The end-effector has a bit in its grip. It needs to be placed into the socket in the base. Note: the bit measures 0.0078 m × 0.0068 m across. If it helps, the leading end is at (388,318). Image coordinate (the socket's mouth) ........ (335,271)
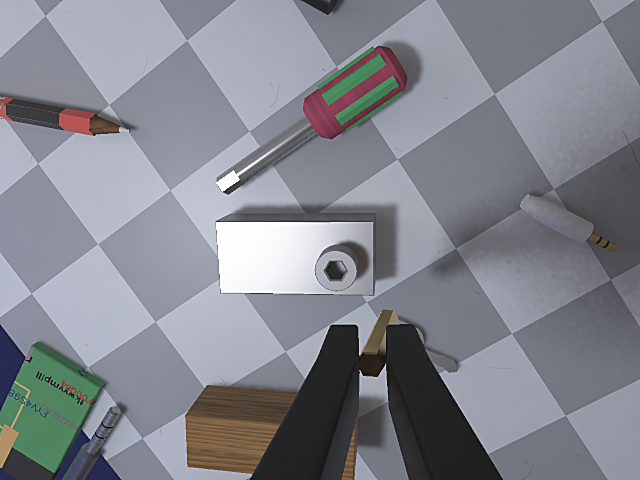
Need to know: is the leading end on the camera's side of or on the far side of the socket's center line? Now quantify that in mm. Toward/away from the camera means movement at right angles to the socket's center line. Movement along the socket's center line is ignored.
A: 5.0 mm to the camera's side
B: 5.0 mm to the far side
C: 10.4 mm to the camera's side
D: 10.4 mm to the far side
D

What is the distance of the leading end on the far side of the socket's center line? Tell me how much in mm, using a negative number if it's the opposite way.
10.4

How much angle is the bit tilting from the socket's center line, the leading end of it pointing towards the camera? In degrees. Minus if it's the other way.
-5

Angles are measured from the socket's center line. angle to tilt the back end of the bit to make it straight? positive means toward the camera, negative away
-5°

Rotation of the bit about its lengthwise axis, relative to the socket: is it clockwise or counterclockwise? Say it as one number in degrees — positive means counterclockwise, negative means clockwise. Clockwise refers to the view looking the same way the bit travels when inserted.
1

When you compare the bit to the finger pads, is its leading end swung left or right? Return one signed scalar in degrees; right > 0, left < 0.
8

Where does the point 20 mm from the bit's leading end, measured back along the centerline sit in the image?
(382,334)

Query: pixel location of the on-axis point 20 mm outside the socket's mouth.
(330,285)

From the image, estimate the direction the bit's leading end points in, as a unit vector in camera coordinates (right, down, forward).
[0.23, -0.10, 0.97]

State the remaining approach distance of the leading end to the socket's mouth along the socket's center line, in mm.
14.8 mm

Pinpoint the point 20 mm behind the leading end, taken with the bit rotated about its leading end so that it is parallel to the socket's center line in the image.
(388,340)

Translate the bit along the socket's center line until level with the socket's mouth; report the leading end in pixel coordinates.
(387,305)
